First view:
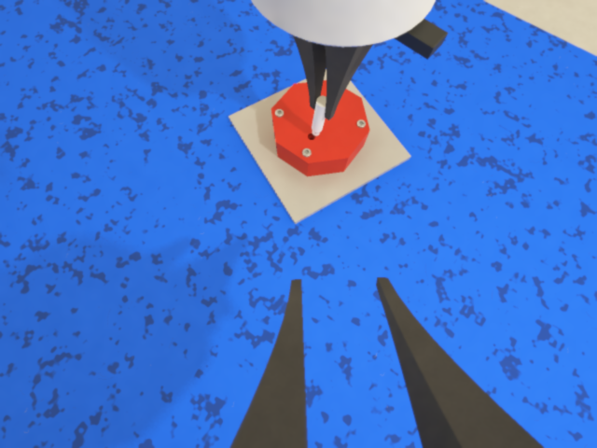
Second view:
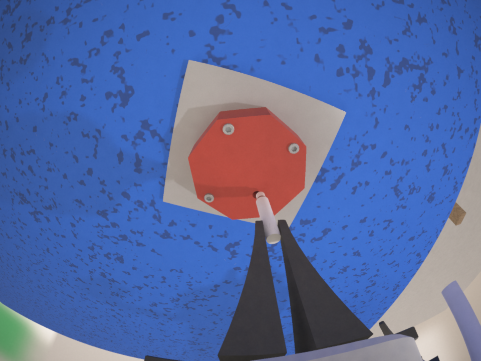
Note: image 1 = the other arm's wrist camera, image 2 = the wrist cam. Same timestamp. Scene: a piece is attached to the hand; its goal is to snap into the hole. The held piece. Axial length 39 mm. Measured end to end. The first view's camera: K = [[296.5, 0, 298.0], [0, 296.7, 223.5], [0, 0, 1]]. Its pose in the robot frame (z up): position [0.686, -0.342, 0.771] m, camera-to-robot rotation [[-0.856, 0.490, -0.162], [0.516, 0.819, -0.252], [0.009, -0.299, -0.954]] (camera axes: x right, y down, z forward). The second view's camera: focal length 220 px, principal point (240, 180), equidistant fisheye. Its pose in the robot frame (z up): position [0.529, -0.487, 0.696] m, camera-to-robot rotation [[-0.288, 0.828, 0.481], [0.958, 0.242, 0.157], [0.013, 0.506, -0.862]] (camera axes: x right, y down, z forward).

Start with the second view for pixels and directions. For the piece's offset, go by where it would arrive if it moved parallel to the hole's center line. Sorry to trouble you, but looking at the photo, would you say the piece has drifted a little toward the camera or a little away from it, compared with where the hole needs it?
toward

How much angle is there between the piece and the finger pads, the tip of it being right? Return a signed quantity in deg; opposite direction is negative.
-6

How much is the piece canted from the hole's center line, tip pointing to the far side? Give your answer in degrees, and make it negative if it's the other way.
-3

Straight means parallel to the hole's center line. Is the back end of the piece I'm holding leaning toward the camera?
No.

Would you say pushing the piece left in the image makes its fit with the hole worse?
No

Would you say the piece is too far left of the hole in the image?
No

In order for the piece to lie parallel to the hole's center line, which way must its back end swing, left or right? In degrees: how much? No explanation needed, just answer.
left, 5°

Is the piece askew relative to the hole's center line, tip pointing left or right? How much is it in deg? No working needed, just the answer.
left, 5°
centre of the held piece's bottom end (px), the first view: (315, 132)
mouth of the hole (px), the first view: (311, 136)
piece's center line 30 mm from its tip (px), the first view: (321, 109)
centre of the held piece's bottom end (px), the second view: (260, 195)
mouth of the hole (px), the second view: (256, 194)
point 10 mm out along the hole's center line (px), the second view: (258, 203)
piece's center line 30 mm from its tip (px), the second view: (270, 226)
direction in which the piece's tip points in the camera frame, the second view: [-0.12, -0.54, 0.84]
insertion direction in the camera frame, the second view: [-0.01, -0.51, 0.86]
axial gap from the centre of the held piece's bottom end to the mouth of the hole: 4.3 mm
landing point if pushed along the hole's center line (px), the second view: (259, 191)
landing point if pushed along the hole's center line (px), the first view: (315, 135)

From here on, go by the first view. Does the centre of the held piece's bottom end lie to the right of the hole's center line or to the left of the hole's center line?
right

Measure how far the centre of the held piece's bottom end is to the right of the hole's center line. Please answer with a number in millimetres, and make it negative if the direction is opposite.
3.0

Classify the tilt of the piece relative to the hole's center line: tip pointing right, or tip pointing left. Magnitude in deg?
left, 3°

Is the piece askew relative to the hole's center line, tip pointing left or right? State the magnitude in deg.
left, 3°
